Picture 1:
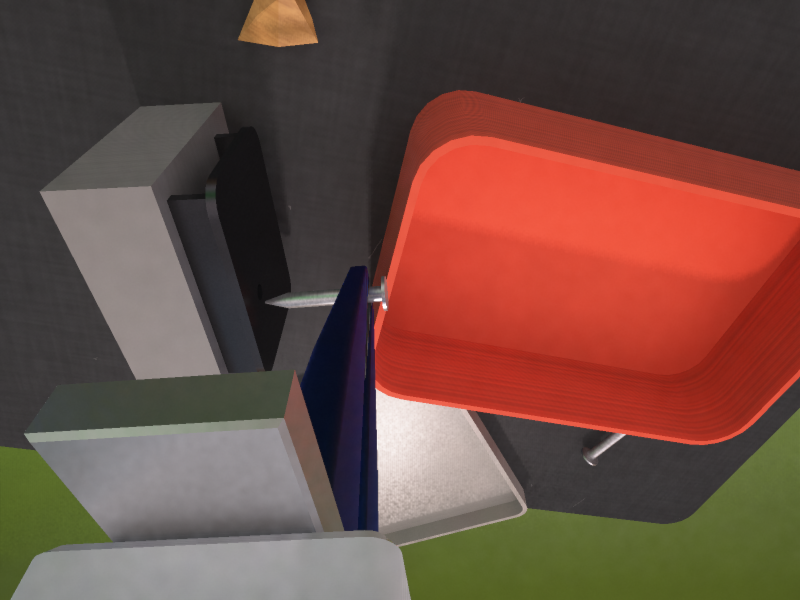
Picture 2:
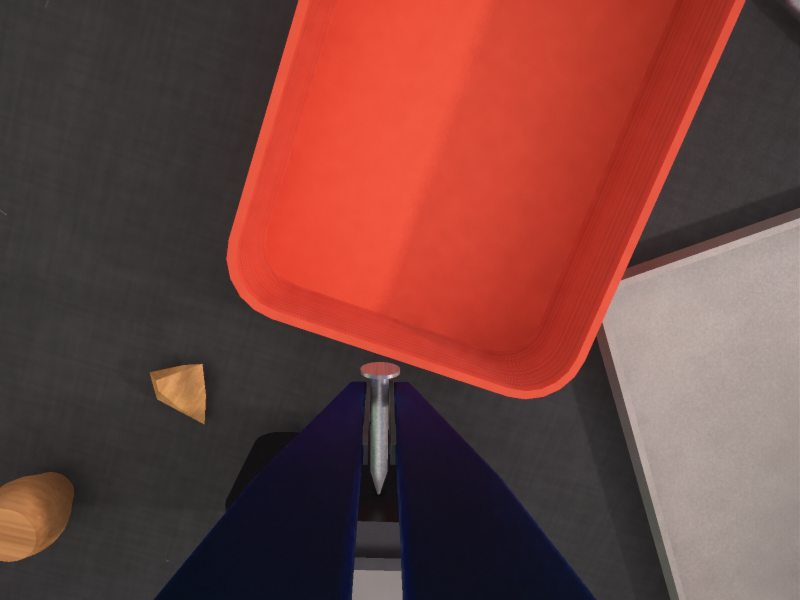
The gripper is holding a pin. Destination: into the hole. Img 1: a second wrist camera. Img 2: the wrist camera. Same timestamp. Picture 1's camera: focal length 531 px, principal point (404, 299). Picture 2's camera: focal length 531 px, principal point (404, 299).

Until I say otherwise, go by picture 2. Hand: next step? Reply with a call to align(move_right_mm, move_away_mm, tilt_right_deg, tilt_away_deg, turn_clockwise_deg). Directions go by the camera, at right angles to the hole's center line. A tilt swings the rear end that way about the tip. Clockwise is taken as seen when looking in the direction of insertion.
align(-0.2, 5.3, 2, 0, 0)
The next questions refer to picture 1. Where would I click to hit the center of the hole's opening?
(259, 292)
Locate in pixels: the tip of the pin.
(265, 302)
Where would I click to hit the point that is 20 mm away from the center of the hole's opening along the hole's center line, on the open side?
(323, 289)
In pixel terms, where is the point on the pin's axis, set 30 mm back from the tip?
(362, 295)
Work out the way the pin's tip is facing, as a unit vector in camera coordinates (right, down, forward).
[-1.00, 0.07, 0.06]
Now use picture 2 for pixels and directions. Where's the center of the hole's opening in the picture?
(378, 491)
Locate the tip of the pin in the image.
(378, 493)
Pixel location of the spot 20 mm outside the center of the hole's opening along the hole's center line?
(381, 428)
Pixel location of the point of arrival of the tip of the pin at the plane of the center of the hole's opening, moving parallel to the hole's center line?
(378, 502)
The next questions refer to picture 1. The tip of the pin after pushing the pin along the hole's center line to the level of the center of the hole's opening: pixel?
(256, 302)
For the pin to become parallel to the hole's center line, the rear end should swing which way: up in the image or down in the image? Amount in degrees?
Down, 2°
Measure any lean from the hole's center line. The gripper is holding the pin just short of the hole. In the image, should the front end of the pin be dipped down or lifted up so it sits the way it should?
up
